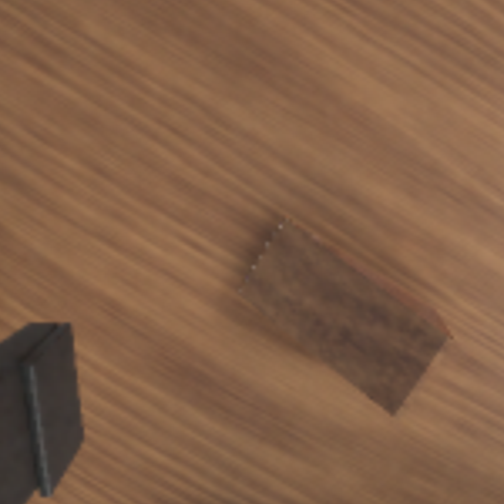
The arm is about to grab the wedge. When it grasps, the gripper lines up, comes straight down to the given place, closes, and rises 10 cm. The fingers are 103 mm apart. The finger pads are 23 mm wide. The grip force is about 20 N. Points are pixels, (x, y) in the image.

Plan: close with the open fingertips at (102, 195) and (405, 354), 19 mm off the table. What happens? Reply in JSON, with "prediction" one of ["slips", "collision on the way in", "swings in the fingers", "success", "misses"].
{"prediction": "collision on the way in"}
